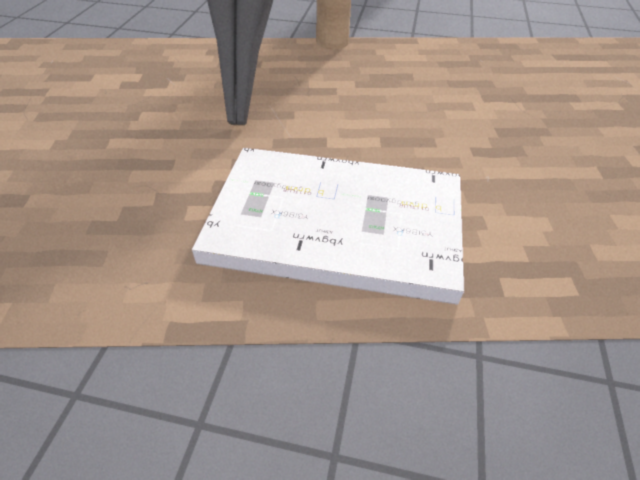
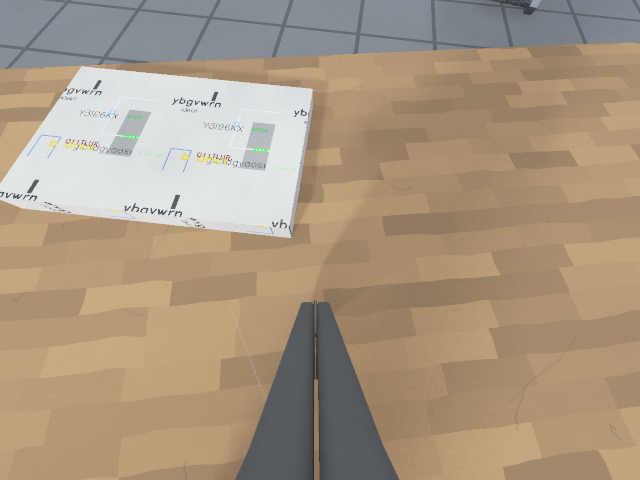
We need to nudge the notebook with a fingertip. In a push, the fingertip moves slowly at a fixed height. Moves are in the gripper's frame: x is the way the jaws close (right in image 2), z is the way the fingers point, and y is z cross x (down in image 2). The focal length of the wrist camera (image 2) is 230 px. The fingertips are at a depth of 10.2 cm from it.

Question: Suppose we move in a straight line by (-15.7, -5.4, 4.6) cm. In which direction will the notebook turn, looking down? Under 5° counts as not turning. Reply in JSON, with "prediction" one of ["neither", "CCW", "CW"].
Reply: {"prediction": "CW"}

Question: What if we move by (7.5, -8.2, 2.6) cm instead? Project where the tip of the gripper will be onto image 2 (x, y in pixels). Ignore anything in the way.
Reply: (485, 115)
